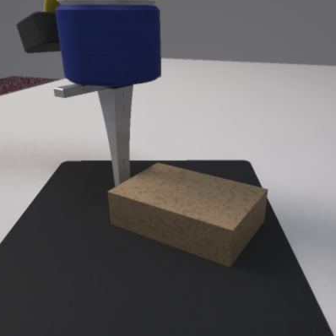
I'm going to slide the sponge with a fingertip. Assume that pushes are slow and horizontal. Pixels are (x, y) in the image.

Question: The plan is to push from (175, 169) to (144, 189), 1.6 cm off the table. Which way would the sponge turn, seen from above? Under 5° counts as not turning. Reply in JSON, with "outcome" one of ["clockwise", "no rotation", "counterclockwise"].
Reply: {"outcome": "counterclockwise"}

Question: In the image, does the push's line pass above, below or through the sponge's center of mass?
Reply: Above it

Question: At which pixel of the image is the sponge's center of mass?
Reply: (188, 206)
